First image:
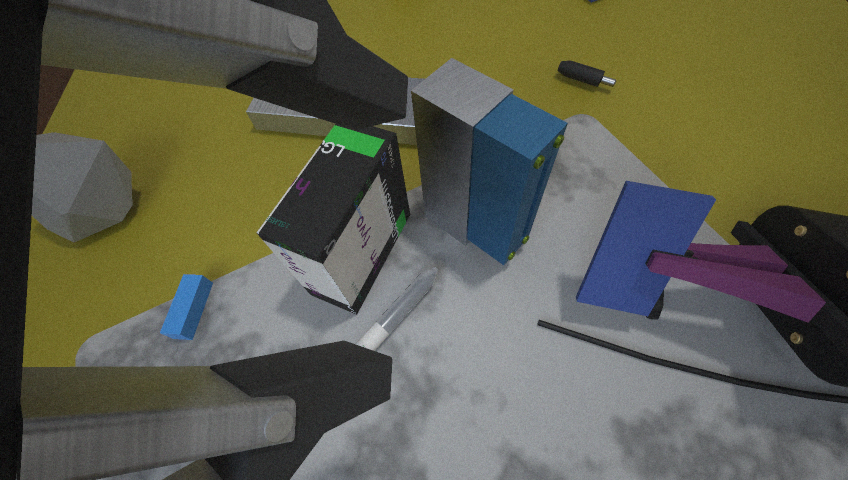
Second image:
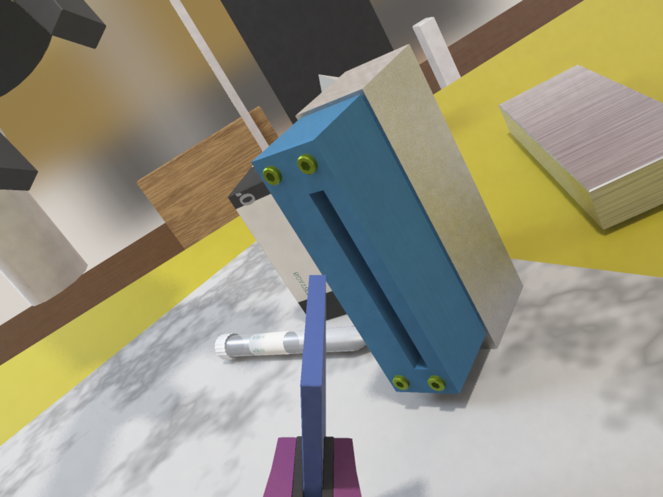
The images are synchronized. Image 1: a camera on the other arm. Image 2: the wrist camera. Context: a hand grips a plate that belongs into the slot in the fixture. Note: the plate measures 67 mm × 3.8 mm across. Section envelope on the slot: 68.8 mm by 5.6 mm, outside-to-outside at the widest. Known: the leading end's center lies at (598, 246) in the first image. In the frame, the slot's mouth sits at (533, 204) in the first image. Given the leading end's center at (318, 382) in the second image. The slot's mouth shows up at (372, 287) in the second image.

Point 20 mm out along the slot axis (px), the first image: (568, 226)
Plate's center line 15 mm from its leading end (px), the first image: (631, 252)
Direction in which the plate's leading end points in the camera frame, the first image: [-0.98, -0.19, 0.09]
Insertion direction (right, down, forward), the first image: [-0.74, -0.56, 0.37]
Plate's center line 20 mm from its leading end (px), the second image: (315, 443)
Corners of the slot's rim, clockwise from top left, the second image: (308, 194), (323, 190), (429, 369), (414, 369)
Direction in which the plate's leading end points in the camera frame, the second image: [0.01, -0.51, 0.86]
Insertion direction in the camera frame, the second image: [0.47, -0.60, 0.65]
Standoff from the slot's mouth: 36.5 mm
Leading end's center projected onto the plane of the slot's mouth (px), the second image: (378, 291)
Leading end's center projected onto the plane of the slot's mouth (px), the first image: (534, 205)

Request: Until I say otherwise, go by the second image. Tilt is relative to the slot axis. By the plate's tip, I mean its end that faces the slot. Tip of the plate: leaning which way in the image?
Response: Left

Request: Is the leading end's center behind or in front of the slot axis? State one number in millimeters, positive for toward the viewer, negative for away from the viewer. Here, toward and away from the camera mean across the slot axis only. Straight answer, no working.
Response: -0.4

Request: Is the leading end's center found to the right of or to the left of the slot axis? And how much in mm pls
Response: 2.2 mm right

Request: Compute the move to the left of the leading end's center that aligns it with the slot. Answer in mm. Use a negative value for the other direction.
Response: 2.2

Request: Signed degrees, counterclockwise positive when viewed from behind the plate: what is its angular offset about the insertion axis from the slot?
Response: -30.4

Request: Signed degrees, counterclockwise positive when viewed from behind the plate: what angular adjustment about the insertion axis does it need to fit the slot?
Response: +30.4

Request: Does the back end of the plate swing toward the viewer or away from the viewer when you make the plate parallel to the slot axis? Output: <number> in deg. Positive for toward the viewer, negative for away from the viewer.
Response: -21.9

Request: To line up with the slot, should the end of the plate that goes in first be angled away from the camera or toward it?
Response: toward
